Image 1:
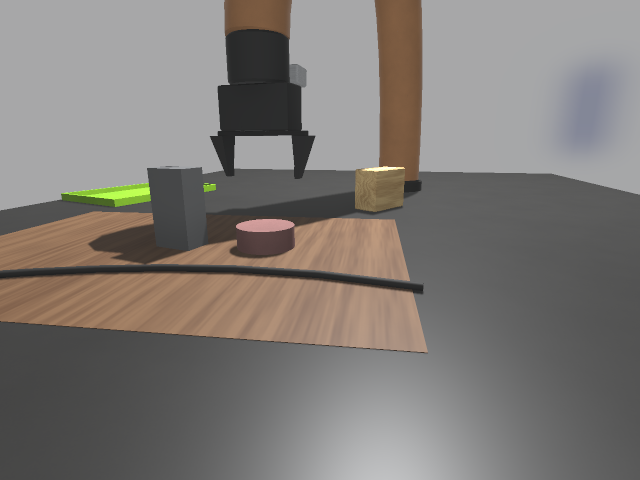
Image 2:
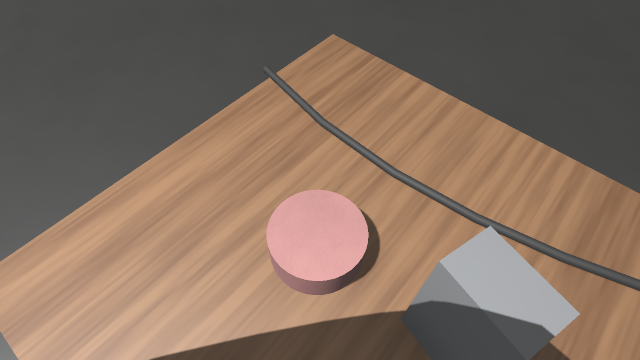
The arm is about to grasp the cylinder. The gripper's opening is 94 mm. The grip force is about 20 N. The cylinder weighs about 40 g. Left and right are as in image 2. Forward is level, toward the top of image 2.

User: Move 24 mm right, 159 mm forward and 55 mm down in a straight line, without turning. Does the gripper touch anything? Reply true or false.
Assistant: true
